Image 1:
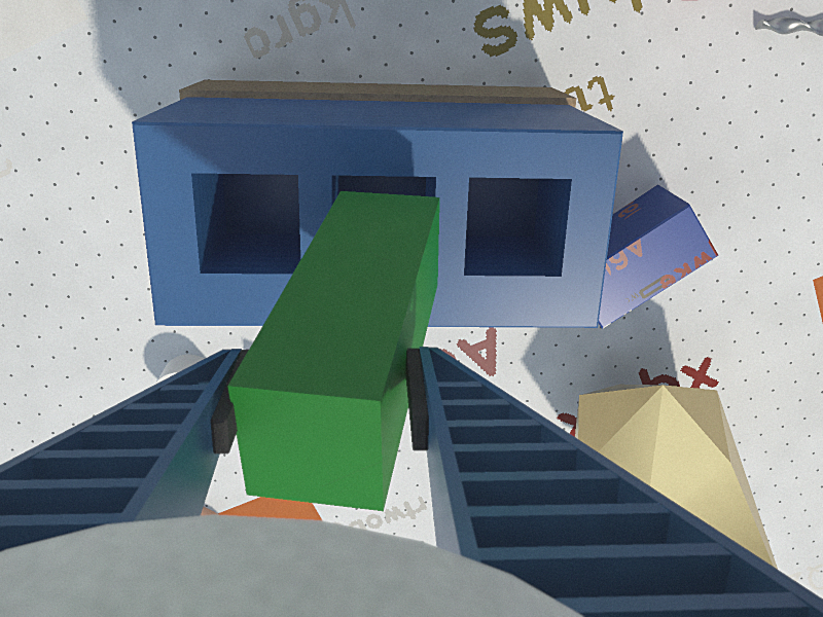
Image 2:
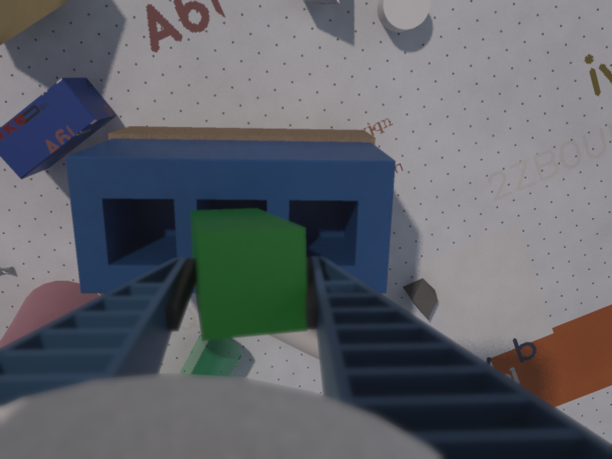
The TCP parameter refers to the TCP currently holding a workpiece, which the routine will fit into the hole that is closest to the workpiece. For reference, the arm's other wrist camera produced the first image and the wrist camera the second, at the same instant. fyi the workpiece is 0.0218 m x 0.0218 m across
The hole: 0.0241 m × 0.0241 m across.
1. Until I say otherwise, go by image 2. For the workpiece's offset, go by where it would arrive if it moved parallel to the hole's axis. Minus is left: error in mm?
-1 mm
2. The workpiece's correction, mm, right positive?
1 mm
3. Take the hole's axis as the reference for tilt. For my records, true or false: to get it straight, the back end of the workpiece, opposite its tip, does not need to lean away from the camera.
False
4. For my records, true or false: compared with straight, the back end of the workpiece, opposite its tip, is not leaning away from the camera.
True
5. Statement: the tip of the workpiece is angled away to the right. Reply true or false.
false
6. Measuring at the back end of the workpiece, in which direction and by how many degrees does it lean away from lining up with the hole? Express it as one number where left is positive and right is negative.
-7°
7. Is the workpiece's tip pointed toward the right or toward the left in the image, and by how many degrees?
Toward the left, 7°
